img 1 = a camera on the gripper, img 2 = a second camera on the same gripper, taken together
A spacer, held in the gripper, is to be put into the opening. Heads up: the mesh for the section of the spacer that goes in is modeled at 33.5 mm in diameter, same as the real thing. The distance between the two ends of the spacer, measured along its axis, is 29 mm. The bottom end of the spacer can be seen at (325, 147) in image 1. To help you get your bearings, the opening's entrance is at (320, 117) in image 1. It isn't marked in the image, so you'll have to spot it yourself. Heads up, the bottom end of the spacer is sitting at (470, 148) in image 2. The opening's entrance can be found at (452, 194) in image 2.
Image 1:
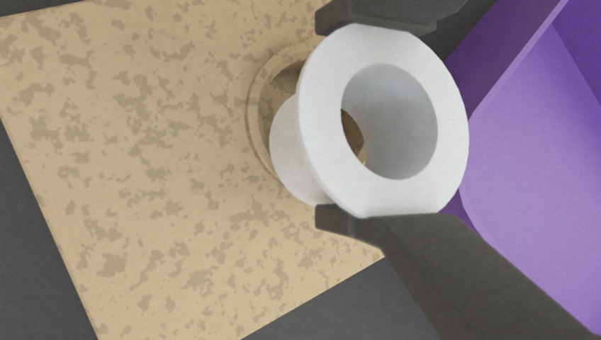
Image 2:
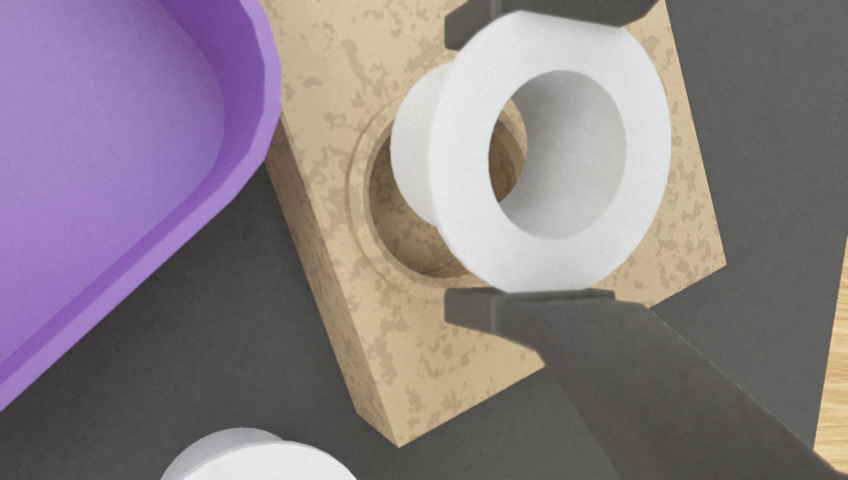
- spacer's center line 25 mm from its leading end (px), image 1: (380, 125)
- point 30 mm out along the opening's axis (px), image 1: (384, 100)
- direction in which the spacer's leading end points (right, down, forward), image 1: [-0.44, 0.16, 0.88]
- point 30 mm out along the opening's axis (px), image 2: (540, 189)
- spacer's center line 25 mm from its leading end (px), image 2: (545, 155)
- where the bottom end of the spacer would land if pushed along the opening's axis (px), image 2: (458, 150)
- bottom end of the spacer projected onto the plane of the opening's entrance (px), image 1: (317, 148)
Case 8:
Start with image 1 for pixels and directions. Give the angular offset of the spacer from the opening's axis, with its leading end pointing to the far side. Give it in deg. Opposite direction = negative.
-2
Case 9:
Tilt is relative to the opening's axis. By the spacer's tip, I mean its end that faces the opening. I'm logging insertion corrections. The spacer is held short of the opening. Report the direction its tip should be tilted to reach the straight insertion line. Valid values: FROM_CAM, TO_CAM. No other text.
FROM_CAM
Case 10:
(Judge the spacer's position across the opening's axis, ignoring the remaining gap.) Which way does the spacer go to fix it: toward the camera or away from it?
Away from the camera, 3.1 mm.
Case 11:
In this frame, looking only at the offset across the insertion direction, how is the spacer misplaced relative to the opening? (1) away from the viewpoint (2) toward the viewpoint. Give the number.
2
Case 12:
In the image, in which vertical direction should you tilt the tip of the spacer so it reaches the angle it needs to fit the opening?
Up
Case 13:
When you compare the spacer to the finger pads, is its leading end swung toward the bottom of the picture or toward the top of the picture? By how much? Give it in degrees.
down, 9 deg
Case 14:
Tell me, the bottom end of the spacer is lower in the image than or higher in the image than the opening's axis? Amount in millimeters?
lower, 8.4 mm
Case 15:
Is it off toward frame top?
No
